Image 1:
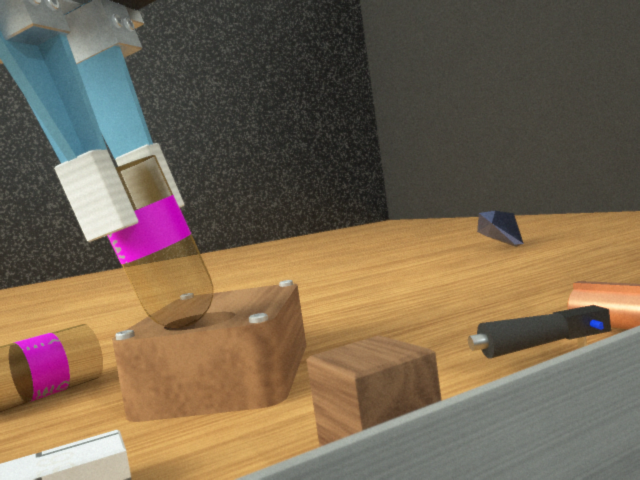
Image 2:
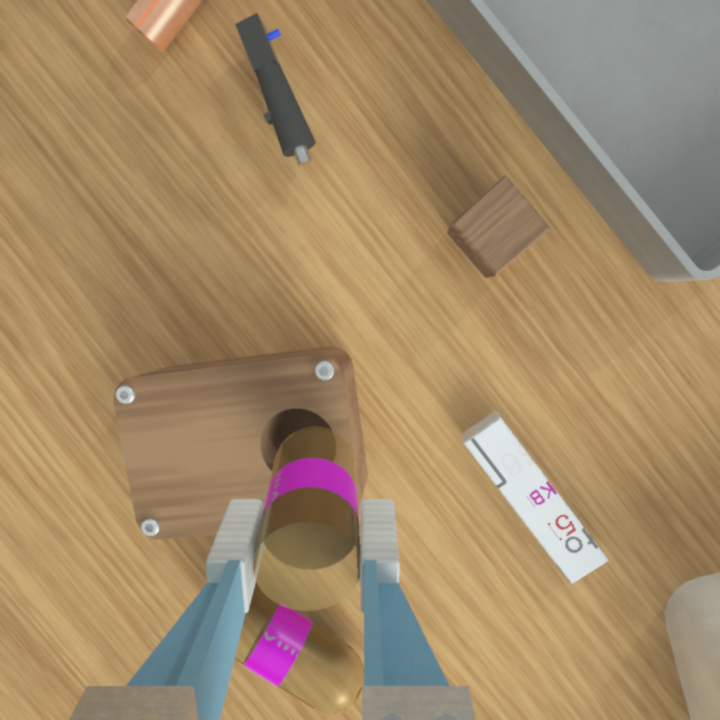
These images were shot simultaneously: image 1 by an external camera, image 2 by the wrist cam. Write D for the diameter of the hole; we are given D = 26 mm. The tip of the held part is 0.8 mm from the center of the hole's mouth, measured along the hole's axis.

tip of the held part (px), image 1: (191, 323)
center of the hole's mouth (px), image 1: (200, 320)
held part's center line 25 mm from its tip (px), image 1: (161, 259)
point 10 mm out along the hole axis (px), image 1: (195, 294)
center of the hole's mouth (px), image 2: (298, 446)
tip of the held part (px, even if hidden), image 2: (316, 448)
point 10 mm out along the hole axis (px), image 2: (291, 454)
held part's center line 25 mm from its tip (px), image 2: (313, 489)
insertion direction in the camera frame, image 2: [0.10, -0.14, 0.99]
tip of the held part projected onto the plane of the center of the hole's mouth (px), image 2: (316, 447)
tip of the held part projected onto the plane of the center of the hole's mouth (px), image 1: (192, 325)

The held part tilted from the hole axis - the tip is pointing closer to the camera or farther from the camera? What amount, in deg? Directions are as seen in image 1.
2° farther

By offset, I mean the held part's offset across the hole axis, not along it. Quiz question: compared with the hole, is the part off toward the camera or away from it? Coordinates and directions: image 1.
Toward it

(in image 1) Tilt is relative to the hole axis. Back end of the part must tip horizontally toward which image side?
Right

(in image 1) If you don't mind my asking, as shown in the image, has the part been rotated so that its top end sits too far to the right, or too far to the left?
Its top end sits 15° too far to the left.

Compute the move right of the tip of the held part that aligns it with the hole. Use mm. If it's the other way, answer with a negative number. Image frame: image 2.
-6
